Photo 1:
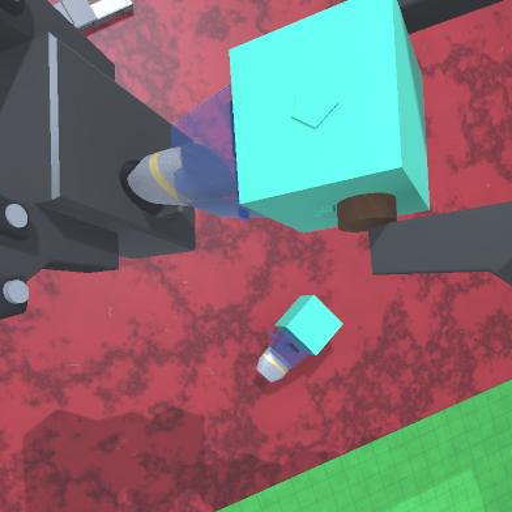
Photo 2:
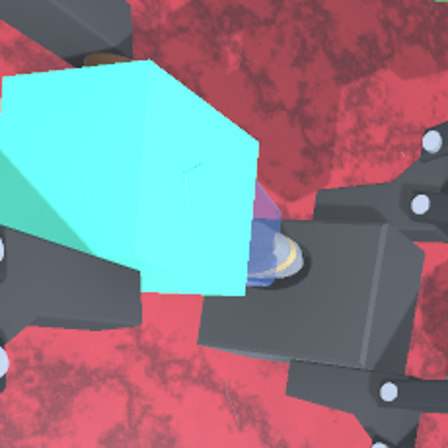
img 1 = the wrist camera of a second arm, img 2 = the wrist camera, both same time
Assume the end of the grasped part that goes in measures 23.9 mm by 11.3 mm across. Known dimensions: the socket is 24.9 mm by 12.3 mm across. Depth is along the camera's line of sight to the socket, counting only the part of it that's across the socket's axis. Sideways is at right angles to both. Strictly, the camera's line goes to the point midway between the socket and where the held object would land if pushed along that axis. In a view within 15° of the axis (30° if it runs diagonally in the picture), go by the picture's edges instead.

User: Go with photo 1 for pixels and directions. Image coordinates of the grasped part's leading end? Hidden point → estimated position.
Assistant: (149, 188)

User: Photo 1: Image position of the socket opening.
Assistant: (154, 192)

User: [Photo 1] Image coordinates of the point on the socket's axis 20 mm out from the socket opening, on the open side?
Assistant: (217, 179)

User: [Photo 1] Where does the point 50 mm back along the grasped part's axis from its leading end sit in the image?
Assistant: (324, 139)

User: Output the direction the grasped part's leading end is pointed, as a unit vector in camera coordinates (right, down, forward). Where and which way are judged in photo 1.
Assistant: [-0.89, 0.05, 0.46]

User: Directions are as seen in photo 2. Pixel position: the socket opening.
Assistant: (268, 262)

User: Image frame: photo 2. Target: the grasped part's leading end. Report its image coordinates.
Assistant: (276, 263)

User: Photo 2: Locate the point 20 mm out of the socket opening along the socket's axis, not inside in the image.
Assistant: (221, 239)

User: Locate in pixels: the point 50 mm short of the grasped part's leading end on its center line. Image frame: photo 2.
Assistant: (143, 200)

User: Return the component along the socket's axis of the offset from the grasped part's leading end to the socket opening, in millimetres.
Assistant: 1 mm

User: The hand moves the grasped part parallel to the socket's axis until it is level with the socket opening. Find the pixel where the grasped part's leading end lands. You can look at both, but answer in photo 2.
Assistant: (277, 263)

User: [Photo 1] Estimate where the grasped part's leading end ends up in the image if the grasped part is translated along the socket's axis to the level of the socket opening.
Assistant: (147, 188)

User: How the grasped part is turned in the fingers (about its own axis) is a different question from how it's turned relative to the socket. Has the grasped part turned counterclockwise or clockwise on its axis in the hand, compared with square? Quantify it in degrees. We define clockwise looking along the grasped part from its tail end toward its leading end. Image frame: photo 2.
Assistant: clockwise, 9°

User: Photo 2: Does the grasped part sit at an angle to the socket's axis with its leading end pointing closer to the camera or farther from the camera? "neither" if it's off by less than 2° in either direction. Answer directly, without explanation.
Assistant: farther

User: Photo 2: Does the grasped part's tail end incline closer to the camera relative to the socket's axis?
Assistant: yes

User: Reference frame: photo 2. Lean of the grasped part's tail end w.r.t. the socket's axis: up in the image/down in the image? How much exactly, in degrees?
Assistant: 0°

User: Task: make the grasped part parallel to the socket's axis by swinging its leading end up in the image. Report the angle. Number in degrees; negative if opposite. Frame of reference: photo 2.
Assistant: 0

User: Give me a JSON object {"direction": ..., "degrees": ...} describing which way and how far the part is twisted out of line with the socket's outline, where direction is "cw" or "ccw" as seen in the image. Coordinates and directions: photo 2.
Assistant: {"direction": "ccw", "degrees": 3}

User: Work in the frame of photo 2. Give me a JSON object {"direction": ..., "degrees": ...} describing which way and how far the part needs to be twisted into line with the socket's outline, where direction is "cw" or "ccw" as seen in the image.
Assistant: {"direction": "cw", "degrees": 3}

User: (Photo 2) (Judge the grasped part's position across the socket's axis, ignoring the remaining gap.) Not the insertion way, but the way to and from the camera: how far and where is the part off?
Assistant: 3 mm too close to the camera

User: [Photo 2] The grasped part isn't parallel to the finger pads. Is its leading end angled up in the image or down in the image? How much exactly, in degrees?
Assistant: 0°
